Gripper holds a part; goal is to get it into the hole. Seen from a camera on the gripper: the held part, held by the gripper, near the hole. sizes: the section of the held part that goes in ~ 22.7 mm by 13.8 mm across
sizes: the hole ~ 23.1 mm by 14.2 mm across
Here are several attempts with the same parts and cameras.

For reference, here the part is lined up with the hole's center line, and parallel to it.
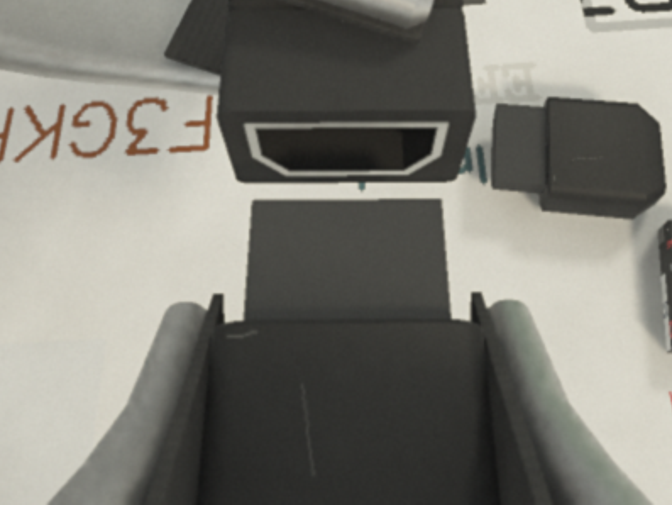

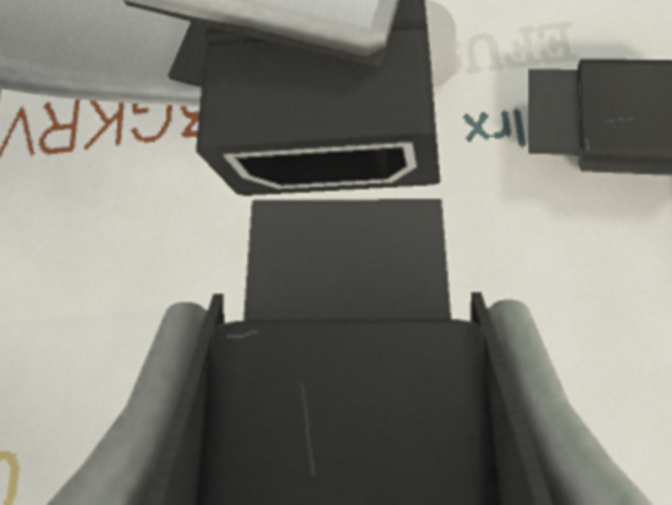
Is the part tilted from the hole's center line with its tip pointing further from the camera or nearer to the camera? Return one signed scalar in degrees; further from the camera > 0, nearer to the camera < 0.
+5
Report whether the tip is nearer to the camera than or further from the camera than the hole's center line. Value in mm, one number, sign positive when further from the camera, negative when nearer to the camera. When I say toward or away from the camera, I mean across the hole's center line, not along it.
-8

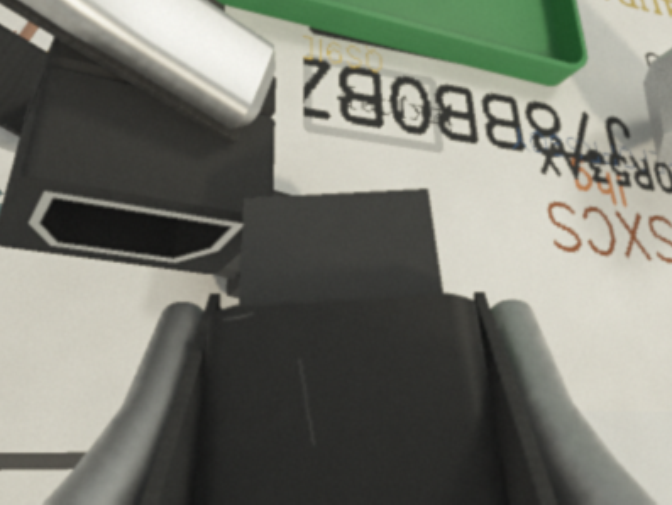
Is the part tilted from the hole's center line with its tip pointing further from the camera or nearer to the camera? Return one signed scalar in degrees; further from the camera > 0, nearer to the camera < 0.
+5
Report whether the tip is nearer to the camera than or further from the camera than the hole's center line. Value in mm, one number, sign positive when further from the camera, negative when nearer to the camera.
-8

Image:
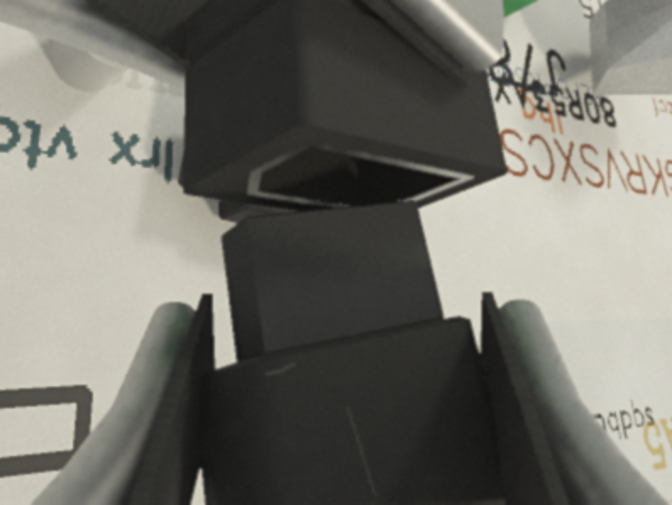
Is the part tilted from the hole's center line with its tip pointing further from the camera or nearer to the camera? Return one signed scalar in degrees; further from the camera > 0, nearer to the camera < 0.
-5
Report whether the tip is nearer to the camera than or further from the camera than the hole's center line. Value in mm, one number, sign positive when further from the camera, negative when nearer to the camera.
+8

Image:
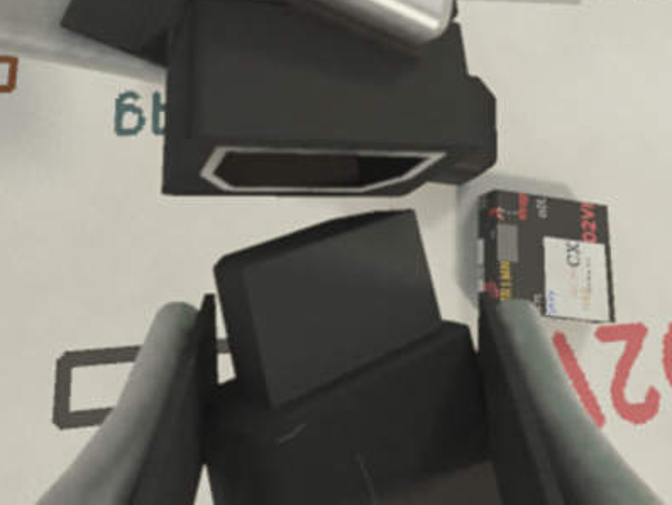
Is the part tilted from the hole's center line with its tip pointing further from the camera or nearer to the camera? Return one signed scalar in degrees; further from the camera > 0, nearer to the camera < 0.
-18
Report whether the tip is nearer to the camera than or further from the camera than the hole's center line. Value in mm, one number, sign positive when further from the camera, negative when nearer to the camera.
+6

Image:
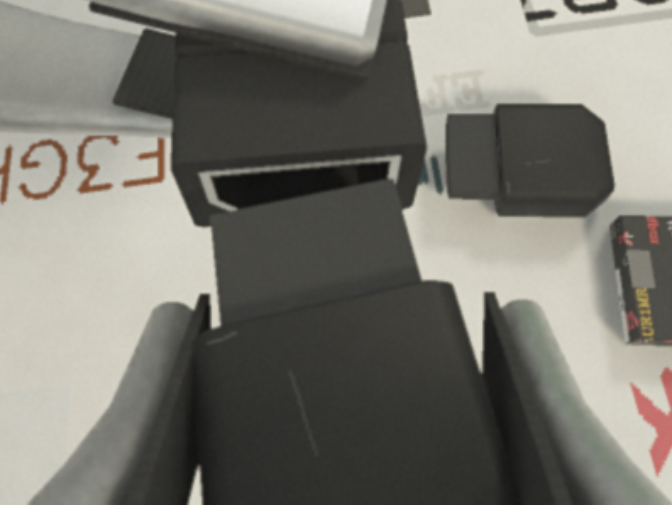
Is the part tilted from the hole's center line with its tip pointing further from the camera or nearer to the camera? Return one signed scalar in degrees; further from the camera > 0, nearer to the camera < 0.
+7
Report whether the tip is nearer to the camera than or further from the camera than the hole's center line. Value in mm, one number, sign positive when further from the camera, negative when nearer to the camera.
-2

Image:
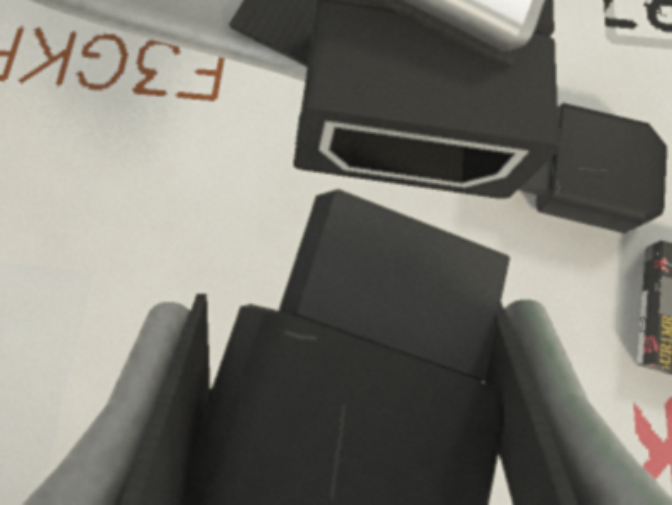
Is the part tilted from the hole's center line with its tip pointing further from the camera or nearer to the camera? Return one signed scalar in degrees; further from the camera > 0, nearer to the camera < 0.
-6
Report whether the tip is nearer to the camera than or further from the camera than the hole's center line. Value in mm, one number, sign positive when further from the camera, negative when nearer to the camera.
-3

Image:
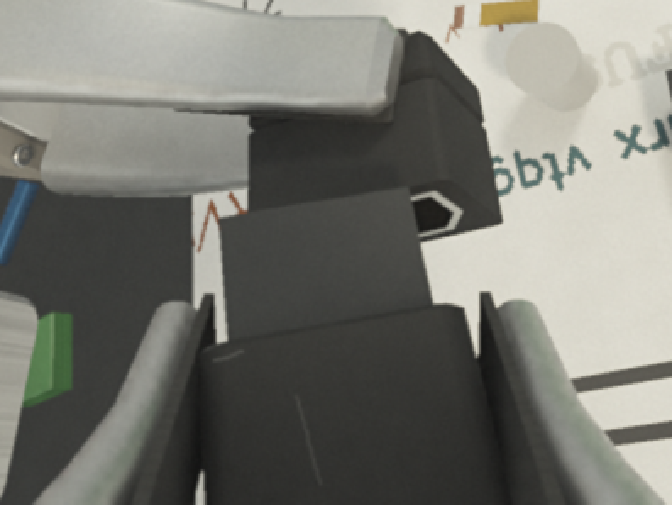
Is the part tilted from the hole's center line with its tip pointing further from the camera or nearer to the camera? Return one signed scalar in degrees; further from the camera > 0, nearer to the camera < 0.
-1
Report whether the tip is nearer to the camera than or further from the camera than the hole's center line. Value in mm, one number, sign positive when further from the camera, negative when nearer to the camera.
-16
